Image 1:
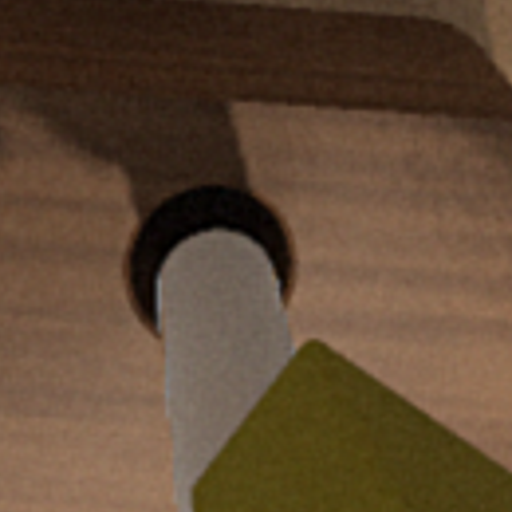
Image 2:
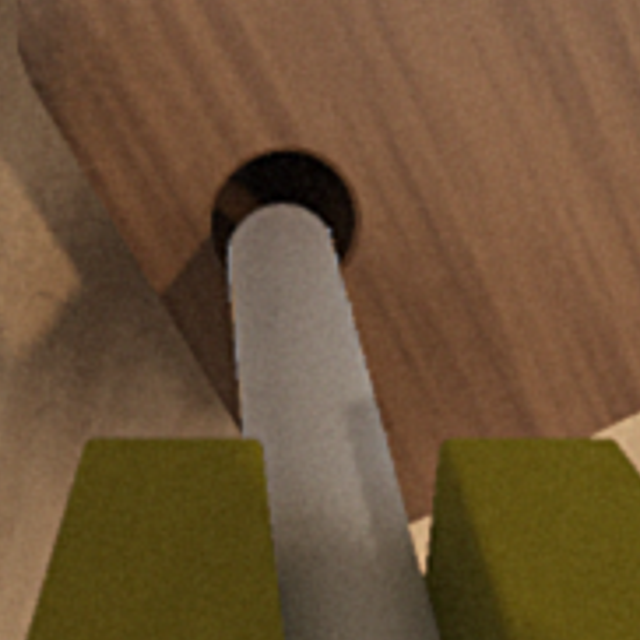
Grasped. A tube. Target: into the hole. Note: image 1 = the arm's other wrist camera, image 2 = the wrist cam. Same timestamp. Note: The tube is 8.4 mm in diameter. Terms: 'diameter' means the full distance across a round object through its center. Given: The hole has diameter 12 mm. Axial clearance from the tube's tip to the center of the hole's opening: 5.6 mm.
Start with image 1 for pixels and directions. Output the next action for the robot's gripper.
It's lined up and straight, so guide it straight in.
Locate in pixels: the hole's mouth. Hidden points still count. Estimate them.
[210, 269]
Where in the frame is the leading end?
[215, 286]
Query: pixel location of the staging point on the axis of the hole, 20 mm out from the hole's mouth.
[225, 372]
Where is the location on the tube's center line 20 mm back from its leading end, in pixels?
[235, 394]
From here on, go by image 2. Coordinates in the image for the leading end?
[279, 254]
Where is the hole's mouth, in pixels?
[283, 226]
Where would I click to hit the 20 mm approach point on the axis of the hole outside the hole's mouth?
[301, 316]
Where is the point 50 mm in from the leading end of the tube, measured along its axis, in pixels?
[337, 574]
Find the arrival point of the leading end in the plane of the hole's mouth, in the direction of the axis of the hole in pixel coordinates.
[275, 231]
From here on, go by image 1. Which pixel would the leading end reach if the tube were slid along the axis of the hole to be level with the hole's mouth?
[211, 260]
